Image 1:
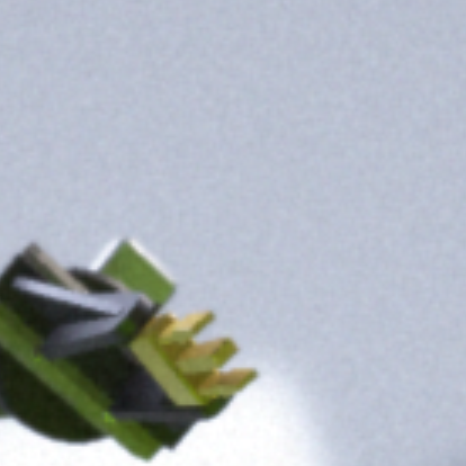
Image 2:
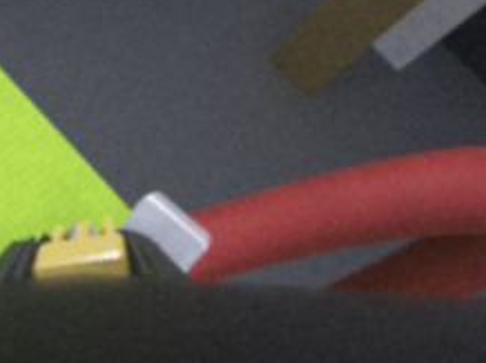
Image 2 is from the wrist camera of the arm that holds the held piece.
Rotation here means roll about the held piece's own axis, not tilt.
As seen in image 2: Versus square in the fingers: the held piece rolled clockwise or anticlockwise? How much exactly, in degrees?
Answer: 8° anticlockwise
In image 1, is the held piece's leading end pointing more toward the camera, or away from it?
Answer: Toward
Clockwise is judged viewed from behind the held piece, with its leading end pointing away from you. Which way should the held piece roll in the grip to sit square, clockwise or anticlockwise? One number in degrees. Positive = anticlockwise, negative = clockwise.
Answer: -8
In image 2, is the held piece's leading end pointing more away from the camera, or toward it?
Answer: Away
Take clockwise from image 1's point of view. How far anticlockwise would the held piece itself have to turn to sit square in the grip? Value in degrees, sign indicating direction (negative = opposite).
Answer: 8
